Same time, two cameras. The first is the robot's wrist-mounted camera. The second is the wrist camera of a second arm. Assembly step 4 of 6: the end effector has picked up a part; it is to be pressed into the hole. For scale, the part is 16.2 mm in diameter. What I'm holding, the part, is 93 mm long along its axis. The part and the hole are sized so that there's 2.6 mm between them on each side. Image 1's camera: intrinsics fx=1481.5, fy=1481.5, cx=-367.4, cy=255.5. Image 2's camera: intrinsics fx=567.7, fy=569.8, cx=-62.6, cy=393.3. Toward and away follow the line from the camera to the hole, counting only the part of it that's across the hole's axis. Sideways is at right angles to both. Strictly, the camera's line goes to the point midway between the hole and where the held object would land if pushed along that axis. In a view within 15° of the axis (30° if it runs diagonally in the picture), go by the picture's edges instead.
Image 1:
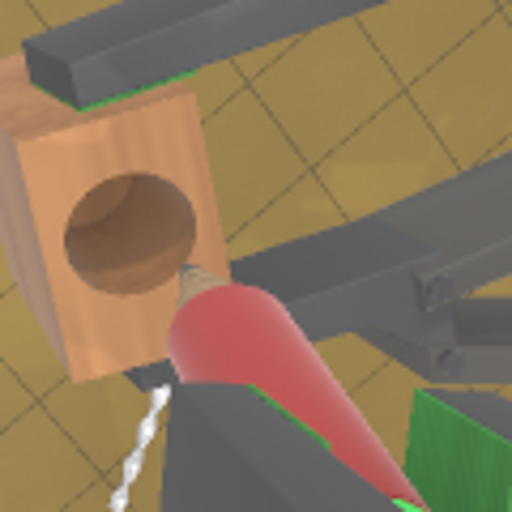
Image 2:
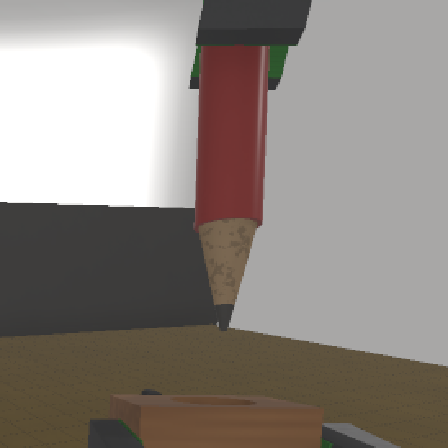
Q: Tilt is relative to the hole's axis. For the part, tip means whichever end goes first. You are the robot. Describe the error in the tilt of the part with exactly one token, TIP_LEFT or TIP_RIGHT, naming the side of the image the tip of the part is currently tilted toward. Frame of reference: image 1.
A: TIP_RIGHT

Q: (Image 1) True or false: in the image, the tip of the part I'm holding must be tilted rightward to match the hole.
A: False

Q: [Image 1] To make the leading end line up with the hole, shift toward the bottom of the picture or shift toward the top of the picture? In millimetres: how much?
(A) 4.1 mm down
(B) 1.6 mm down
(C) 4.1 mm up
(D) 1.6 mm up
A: B
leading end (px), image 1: (186,267)
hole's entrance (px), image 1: (130,235)
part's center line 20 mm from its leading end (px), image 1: (216,318)
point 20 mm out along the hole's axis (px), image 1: (168,279)
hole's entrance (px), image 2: (212,400)
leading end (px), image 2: (223,331)
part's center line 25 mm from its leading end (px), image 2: (227,236)
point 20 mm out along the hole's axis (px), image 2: (215,326)
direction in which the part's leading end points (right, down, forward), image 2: [-0.04, 1.00, 0.00]
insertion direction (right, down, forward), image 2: [-0.01, 1.00, 0.10]
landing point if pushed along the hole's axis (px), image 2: (219,402)
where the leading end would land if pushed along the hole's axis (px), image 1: (149,226)

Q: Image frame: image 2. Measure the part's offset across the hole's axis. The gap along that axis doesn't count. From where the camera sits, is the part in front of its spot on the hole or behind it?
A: in front

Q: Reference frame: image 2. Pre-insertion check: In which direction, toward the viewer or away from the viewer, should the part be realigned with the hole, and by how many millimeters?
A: Away from the viewer, 2.7 mm
